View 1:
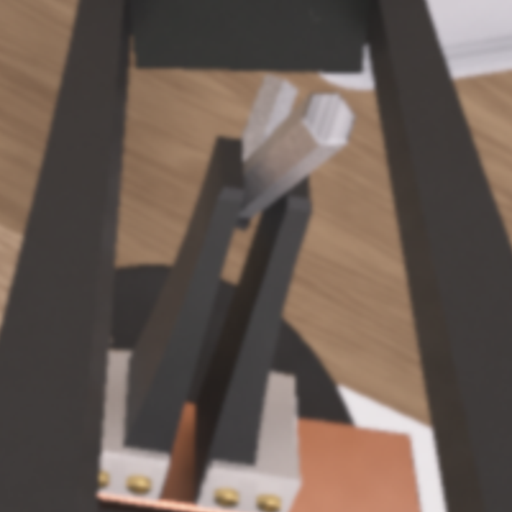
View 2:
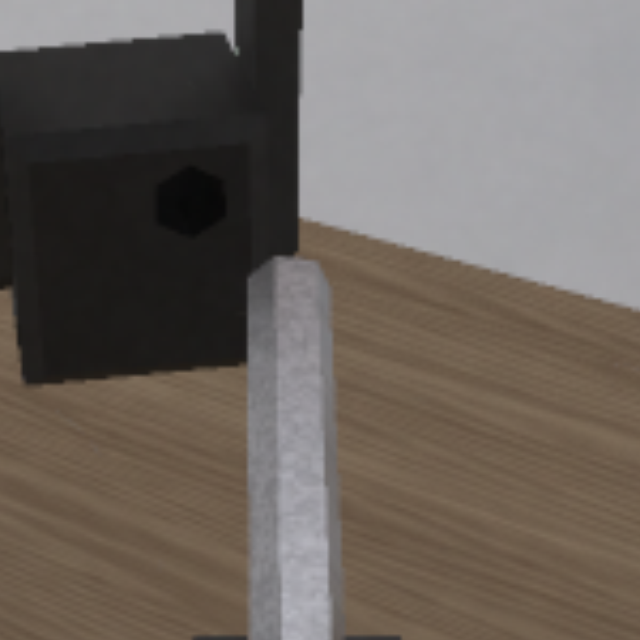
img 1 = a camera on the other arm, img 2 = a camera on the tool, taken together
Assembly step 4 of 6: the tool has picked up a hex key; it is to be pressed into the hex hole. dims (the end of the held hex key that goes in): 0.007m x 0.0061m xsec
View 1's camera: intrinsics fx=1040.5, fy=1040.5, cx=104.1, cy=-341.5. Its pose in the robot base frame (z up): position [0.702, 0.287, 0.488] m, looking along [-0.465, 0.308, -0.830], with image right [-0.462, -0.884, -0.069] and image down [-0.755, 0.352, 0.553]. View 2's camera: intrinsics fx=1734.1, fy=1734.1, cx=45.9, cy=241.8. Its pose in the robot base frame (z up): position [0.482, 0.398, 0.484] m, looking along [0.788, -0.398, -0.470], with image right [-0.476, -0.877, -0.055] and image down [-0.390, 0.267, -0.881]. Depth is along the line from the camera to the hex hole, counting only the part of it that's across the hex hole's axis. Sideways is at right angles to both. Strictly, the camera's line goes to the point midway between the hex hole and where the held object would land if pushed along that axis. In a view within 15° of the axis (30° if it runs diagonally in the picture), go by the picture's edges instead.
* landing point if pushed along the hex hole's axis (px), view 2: (252, 201)
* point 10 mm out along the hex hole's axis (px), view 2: (207, 247)
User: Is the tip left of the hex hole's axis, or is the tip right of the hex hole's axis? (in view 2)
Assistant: right
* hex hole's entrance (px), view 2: (190, 202)
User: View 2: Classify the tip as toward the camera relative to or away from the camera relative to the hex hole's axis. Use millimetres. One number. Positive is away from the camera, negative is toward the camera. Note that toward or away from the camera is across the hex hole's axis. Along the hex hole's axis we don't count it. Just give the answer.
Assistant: 2.4
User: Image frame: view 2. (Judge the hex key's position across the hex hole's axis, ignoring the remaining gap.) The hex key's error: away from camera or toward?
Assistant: Away from the camera.
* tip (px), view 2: (288, 278)
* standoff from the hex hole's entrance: 16.3 mm
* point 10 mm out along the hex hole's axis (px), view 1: (282, 85)
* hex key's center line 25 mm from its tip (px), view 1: (284, 158)
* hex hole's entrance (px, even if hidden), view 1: (284, 29)
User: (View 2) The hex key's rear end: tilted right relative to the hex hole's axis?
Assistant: no
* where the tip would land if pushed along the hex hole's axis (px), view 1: (336, 27)
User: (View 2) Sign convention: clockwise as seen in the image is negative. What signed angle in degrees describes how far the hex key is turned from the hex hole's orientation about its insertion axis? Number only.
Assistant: 21
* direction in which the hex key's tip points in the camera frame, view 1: [0.08, -0.59, -0.80]
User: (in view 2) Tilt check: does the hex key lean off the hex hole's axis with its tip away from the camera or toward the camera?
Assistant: toward
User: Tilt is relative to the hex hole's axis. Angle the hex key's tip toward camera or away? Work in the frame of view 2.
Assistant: away
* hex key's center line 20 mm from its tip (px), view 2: (293, 473)
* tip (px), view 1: (329, 117)
